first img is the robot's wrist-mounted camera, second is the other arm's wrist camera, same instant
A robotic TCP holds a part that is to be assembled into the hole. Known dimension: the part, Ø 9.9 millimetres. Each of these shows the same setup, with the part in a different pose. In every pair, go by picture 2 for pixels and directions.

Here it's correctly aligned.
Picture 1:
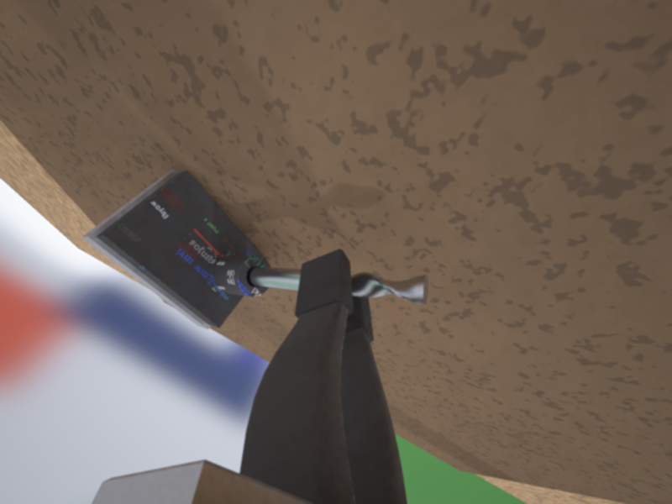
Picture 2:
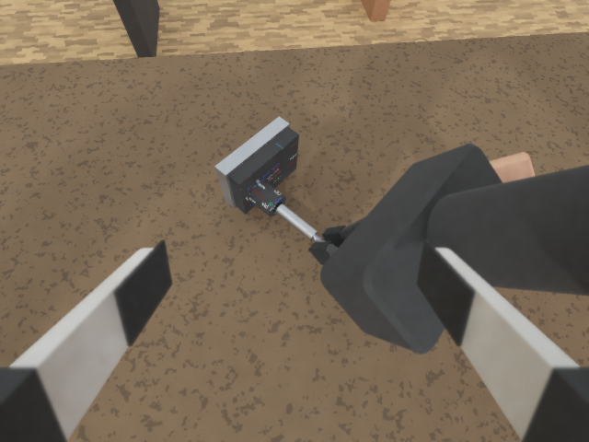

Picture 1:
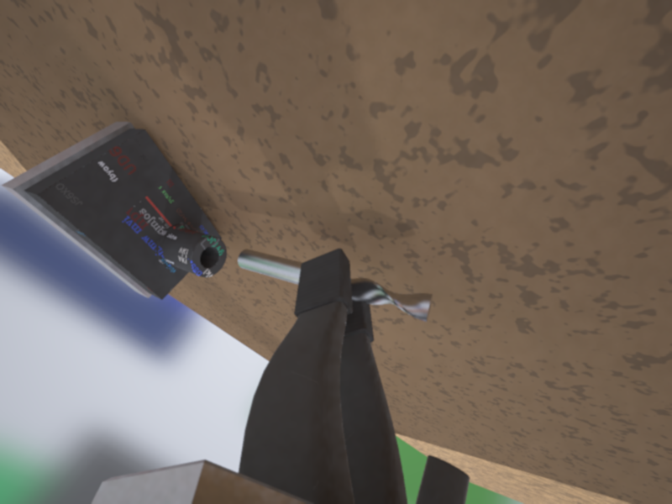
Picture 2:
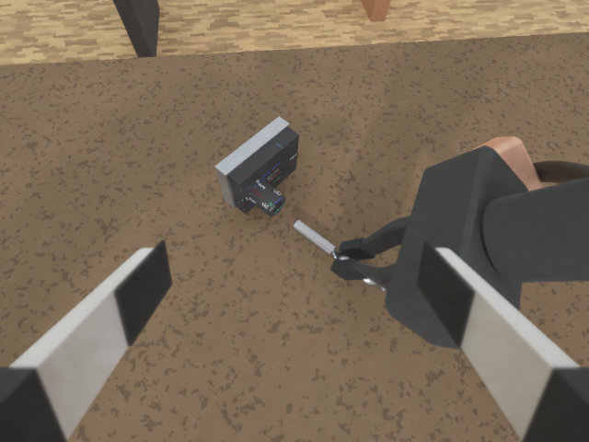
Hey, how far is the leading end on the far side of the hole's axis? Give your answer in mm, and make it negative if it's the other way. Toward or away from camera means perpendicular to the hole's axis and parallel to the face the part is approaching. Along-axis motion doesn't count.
5

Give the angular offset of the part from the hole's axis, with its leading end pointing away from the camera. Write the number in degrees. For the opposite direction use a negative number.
-2

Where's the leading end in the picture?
(295, 223)

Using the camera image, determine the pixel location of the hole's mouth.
(277, 207)

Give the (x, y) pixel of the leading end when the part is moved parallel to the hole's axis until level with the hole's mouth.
(278, 209)

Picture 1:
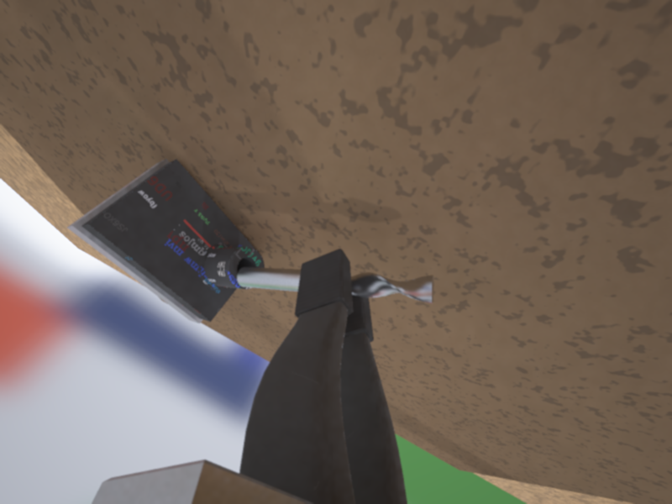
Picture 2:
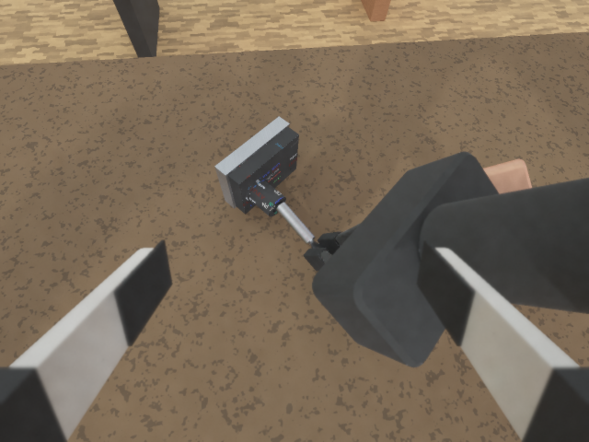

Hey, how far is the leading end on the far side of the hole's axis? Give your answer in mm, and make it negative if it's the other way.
-5

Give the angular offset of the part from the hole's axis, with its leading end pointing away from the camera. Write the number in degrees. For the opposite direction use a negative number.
-3

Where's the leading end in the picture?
(279, 205)

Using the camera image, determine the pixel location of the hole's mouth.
(277, 207)

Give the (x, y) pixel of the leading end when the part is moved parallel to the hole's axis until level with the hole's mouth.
(277, 203)

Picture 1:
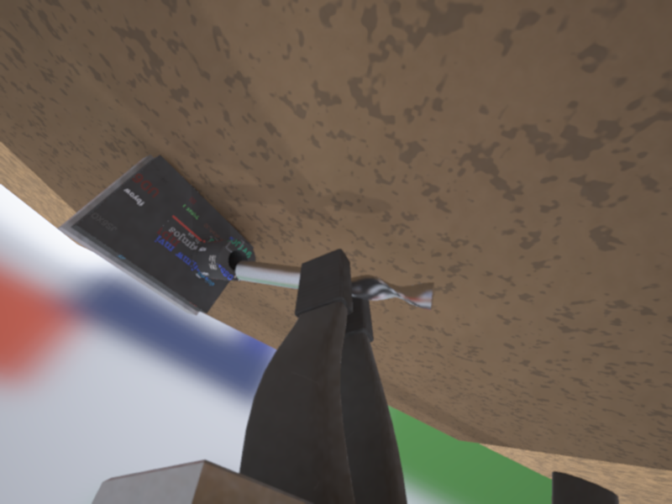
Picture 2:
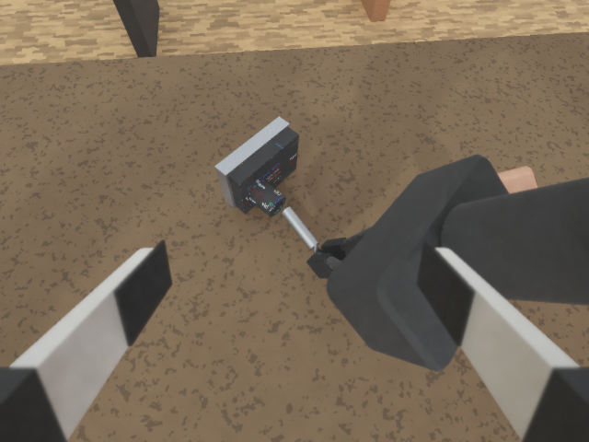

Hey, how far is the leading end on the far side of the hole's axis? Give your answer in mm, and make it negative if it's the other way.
-6

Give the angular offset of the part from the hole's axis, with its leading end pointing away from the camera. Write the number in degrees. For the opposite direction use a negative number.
1

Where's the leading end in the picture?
(285, 209)

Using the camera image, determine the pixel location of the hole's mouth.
(277, 207)

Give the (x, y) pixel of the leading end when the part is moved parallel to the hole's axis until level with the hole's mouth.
(277, 203)

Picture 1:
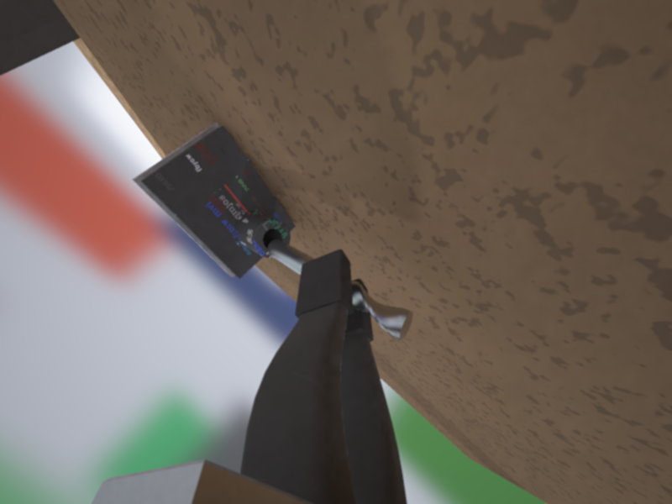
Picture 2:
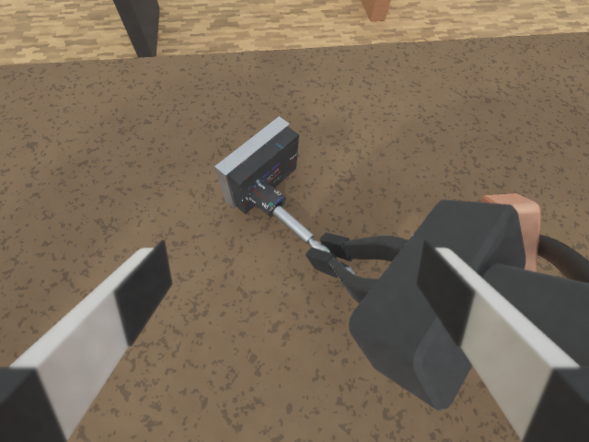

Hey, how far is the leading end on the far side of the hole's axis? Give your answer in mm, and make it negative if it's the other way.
-4

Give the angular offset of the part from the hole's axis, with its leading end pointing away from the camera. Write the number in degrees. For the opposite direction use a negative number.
3

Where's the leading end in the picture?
(276, 209)

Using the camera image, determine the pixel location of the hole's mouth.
(277, 207)

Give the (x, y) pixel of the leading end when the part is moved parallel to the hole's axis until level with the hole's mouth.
(274, 208)
